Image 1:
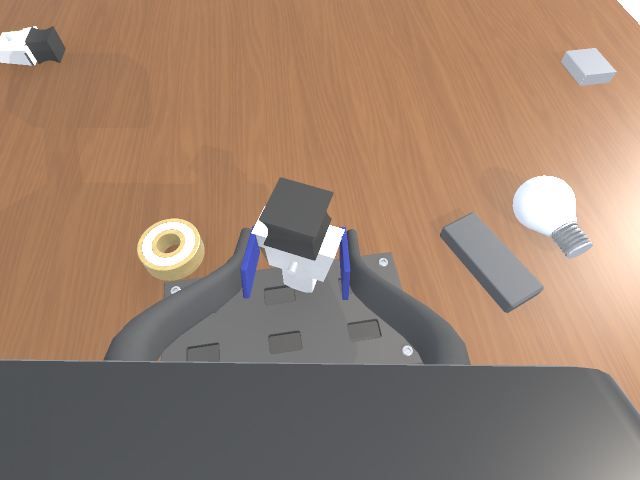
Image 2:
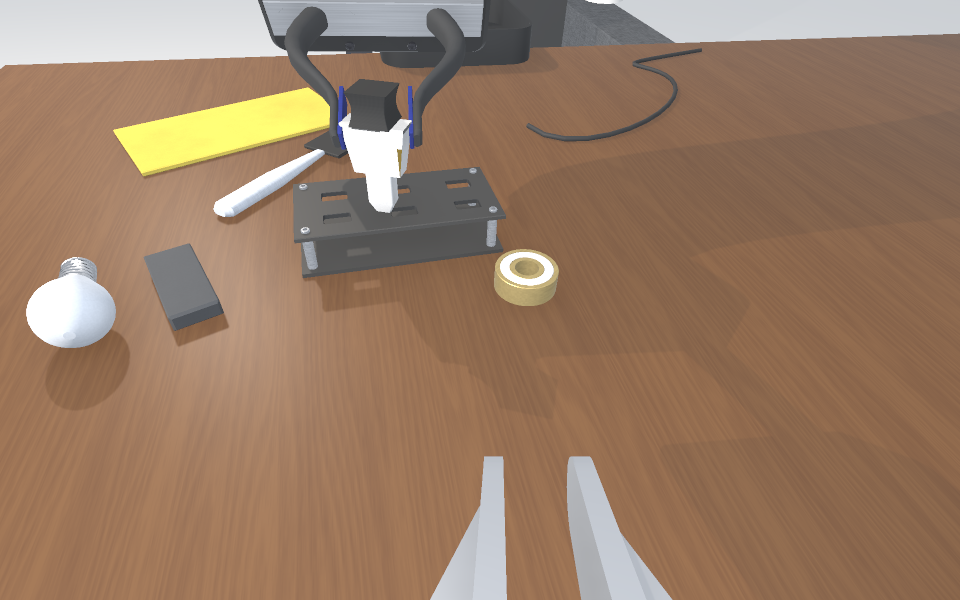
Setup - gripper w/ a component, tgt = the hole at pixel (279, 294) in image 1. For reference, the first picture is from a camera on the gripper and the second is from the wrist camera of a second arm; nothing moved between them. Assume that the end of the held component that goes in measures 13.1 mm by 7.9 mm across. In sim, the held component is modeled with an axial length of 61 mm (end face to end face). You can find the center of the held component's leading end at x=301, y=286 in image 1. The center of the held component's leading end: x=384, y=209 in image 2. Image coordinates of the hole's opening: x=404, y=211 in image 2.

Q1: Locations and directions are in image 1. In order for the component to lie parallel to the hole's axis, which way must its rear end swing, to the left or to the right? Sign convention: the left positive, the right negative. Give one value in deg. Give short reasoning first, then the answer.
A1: Leading end at x=301, y=286
50 mm back along its center line: x=297, y=224
If it were straight, that would be at x=296, y=221
The difference has a component of 1.1 px to the right
At about 2.94 px/mm, that's 1.1 / 2.94 = 0.4 mm
Its rear end leans asin(0.4 / 50) = 0° that way
Answer: 0
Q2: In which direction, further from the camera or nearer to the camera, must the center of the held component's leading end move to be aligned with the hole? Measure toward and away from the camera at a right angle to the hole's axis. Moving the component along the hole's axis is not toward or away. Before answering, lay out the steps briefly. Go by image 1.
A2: Image 1: leading end at x=301, y=286, hole at x=279, y=294
Image 2: leading end at x=384, y=209, hole at x=404, y=211
Let g be the gap along the axis, d the offset away from image 1's camera, and s the offset to the right in image 1
s ≈ 9.9 mm
In image 1 it looks 1.9 mm out along the axis: 0.43 g + 0.9 d - 0.06 s = 1.9
In image 2 it looks 1.0 mm out along the axis: 0.84 g - 0.53 d - 0.06 s = 1.0
Solving: g = 2.8 mm, d = 1.4 mm
Answer: nearer
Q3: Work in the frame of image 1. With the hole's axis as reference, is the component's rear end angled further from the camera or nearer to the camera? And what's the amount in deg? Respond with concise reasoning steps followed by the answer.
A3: If it were straight, the component would be seen about 26° from end-on
It's seen about 25° from end-on
Its rear end leans 26 - 25 = 1° nearer to the camera, so its leading end points further from the camera
Answer: 1° nearer
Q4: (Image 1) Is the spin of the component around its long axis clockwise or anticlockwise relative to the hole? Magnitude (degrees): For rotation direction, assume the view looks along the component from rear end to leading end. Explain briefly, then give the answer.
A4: Across its leading end, its midline runs from x=293, y=283 to x=308, y=288
Matched to the hole, that would run from x=292, y=287 to x=309, y=285
So it's rolled about 28° clockwise
Answer: 28° clockwise
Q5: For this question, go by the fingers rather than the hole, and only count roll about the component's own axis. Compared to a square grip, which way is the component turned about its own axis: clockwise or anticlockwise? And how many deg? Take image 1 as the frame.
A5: 18° clockwise
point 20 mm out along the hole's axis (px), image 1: x=275, y=273
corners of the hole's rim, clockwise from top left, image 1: x=263, y=288, x=293, y=284, x=295, y=300, x=265, y=305
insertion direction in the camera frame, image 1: [-0.01, 0.54, 0.84]
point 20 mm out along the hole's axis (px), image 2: x=401, y=176
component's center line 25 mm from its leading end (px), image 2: x=380, y=164
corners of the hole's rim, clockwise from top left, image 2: x=390, y=208, x=415, y=205, x=418, y=213, x=392, y=216
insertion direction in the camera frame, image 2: [-0.04, 0.74, 0.67]
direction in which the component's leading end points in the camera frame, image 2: [-0.02, 0.76, 0.65]
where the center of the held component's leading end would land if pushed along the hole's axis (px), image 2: x=385, y=214
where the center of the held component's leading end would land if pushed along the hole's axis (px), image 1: x=301, y=288
